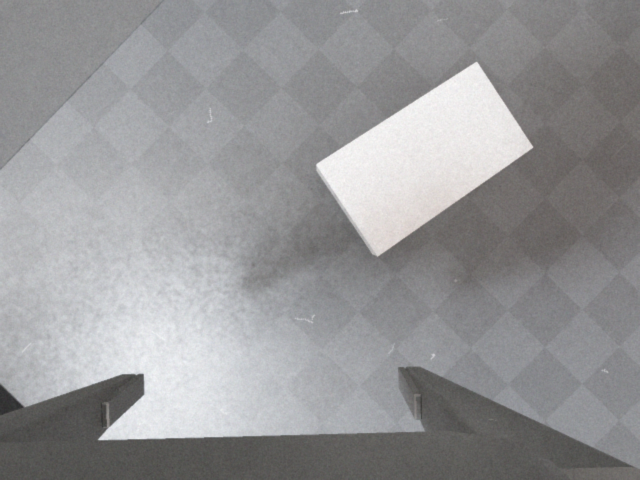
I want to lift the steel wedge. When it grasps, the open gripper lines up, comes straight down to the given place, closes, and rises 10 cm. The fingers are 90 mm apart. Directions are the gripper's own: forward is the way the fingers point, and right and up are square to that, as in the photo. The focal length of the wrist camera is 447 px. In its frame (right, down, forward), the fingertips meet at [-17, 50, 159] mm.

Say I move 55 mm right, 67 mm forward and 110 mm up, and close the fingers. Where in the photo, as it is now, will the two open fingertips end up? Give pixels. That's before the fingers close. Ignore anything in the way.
[300, 117] and [480, 113]

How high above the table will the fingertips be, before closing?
8 mm

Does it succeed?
No.

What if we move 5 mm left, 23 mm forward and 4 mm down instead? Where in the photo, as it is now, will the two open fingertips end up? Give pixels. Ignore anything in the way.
[155, 375] and [375, 369]

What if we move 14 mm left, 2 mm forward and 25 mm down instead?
[110, 452] and [360, 445]
